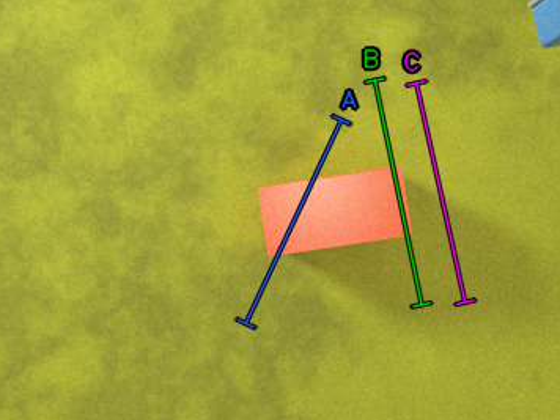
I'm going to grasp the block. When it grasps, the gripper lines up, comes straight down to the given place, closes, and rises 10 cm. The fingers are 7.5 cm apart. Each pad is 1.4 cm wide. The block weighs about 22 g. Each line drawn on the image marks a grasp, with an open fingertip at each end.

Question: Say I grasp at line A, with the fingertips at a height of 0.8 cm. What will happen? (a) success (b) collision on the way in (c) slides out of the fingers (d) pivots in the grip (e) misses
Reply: a
